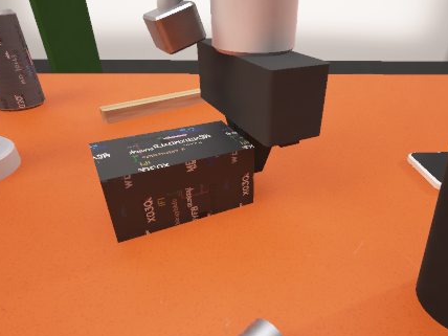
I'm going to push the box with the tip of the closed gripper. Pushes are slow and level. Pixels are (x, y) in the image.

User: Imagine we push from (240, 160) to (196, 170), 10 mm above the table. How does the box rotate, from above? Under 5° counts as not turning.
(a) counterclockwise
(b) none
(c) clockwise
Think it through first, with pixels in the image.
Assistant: In the image, it goes mostly left.
The center of mass is at (175, 174). Projected to the push's height, it's at (177, 191).
The push's line passes above the center of mass.
Pushing left, above the center of mass, turns it counterclockwise.
Answer: a
